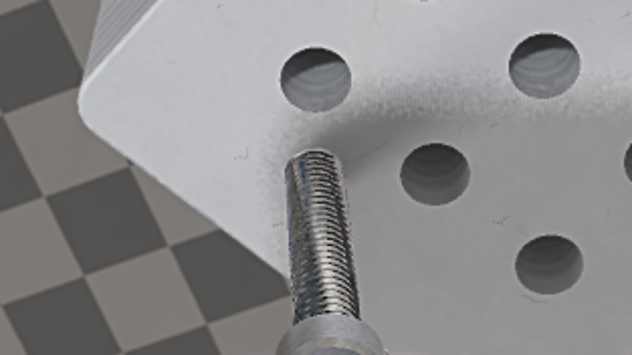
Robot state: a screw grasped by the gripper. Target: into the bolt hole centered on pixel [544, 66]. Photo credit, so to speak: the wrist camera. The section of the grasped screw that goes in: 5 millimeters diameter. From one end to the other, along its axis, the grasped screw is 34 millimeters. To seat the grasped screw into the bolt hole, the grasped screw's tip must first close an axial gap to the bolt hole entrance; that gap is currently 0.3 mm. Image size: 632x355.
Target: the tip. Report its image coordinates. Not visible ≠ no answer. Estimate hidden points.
(314, 172)

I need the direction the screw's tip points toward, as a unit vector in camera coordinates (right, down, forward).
[-0.04, -0.43, 0.90]

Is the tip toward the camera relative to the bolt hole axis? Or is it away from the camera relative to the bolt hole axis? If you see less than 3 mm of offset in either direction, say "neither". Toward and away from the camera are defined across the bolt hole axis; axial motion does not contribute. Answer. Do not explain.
Away

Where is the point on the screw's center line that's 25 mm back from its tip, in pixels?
(327, 324)

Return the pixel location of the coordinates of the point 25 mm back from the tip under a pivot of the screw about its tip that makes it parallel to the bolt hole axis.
(312, 332)

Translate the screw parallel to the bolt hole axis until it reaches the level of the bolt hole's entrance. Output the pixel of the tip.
(314, 171)

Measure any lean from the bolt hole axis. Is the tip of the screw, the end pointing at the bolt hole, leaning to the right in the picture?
No

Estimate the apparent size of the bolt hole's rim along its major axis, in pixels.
72 px

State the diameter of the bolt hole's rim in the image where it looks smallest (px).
65 px

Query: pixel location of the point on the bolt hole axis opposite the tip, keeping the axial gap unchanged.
(544, 67)
